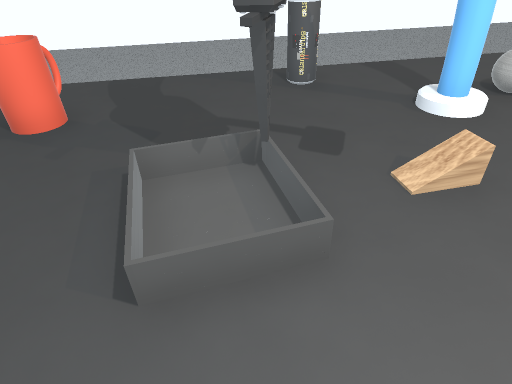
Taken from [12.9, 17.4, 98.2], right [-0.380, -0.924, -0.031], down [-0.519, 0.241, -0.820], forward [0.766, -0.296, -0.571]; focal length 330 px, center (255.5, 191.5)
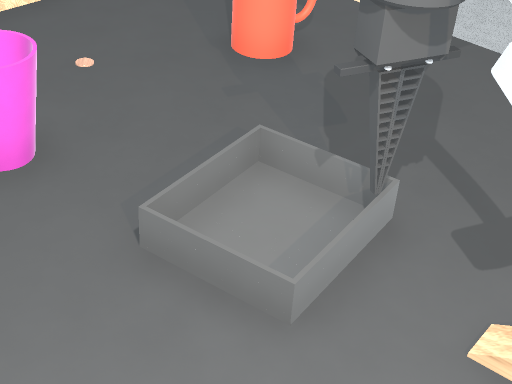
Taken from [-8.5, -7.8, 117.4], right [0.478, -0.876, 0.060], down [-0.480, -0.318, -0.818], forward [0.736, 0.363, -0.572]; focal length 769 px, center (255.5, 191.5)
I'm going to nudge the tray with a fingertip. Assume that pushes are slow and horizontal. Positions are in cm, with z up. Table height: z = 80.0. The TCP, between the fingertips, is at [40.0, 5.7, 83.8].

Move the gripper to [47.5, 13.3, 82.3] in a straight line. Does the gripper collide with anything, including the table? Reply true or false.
true
